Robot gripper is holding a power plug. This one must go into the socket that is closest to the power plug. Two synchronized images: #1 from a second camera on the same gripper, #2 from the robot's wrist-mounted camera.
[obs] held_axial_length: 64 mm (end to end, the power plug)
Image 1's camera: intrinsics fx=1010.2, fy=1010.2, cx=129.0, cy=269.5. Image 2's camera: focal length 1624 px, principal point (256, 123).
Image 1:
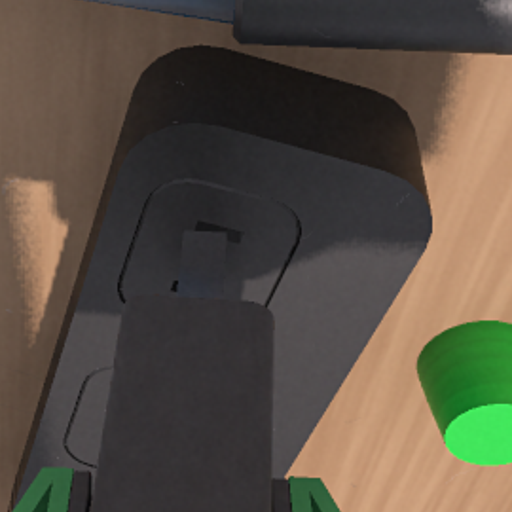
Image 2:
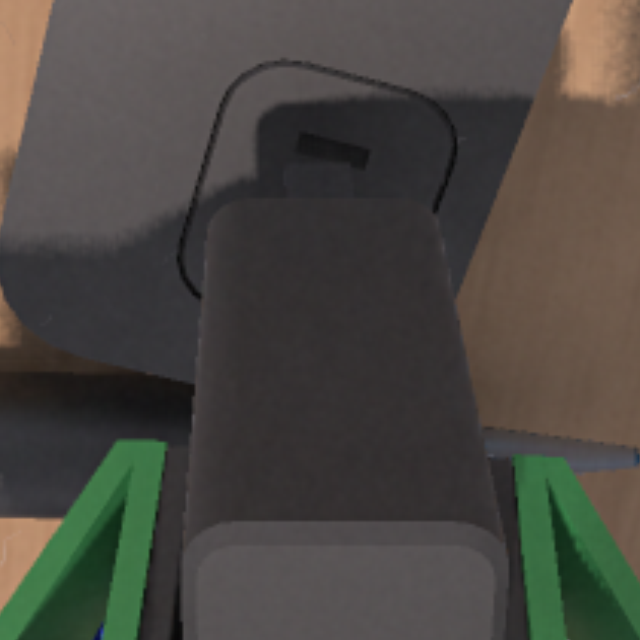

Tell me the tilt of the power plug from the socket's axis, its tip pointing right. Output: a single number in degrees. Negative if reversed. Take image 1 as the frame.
1
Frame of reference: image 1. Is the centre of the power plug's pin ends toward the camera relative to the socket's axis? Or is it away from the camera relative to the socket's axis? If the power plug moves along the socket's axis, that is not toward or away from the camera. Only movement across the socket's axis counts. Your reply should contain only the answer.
Toward
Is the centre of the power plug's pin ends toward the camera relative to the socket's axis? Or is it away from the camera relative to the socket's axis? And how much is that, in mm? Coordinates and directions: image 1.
1.3 mm toward
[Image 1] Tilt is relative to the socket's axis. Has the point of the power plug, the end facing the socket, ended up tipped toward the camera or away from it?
Toward the camera
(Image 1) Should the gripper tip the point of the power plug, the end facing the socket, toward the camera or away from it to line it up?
Away from it
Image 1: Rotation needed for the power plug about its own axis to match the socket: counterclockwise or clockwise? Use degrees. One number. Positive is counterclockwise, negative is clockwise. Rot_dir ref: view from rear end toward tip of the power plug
-16
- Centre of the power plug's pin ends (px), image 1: (204, 264)
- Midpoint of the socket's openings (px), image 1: (206, 262)
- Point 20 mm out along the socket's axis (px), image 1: (200, 358)
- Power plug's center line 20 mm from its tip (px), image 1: (195, 367)
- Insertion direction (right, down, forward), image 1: [0.10, -0.67, 0.74]
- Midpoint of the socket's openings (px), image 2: (314, 205)
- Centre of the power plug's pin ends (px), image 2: (317, 226)
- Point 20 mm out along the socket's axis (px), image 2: (316, 317)
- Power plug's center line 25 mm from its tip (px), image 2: (324, 363)
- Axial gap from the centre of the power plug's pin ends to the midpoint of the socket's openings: 1.9 mm
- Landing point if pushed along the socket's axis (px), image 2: (317, 217)
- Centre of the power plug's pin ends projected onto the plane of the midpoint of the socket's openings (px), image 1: (204, 255)
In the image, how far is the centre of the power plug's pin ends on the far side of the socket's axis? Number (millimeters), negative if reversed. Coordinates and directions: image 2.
1.3
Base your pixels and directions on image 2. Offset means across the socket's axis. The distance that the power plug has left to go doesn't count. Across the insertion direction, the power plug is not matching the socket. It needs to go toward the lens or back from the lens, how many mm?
Toward the lens, 1.3 mm.
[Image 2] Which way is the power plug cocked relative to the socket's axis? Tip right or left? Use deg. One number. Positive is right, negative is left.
-1
